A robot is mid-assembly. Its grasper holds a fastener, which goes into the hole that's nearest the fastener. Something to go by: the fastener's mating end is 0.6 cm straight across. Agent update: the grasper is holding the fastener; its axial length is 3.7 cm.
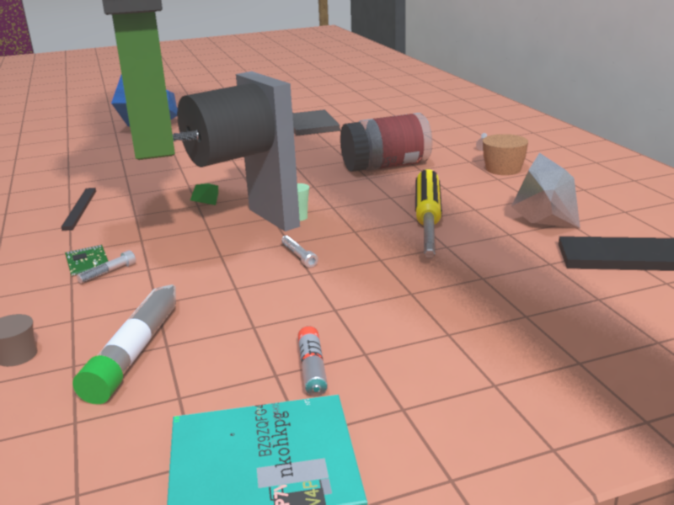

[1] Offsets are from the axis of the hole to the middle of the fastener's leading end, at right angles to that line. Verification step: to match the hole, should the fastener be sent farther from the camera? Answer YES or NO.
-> YES
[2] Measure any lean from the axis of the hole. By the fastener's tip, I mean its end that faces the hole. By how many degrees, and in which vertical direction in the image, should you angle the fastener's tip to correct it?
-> 6° up
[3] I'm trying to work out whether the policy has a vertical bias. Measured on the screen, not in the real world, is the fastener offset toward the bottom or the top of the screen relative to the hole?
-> Top
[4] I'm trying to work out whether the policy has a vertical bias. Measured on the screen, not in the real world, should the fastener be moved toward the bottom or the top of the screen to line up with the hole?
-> Bottom
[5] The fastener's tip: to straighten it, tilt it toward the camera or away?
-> Away, by 18°.
